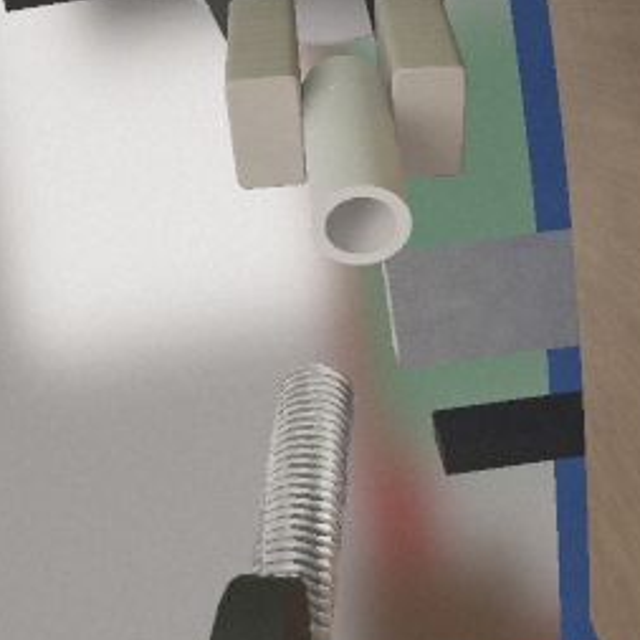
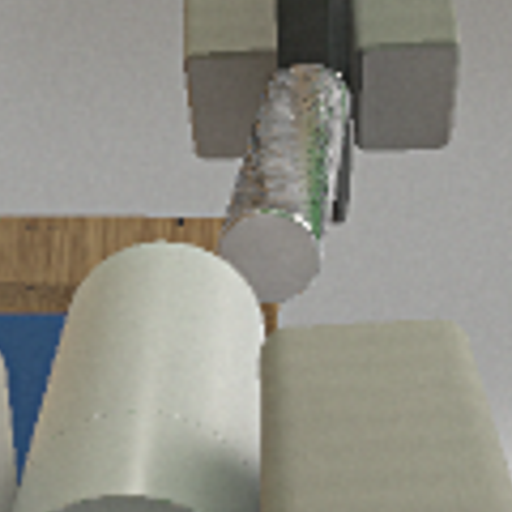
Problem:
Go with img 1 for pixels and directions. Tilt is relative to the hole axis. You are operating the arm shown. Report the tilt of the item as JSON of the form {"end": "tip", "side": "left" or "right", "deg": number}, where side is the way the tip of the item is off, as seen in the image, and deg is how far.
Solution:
{"end": "tip", "side": "right", "deg": 7}
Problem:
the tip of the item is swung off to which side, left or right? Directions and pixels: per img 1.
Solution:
right
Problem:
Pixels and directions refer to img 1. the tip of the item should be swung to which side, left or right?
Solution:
left
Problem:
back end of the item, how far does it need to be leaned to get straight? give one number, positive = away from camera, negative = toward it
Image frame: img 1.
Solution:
+7°
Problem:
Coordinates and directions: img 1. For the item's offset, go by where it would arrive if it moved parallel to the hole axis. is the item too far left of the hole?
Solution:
yes
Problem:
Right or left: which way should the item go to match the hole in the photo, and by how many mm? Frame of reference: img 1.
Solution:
Right, 6.3 mm
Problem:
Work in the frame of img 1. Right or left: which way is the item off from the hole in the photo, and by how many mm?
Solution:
Left, 6.3 mm
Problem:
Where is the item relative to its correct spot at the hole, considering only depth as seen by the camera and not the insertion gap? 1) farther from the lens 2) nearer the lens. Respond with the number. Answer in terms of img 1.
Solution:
1
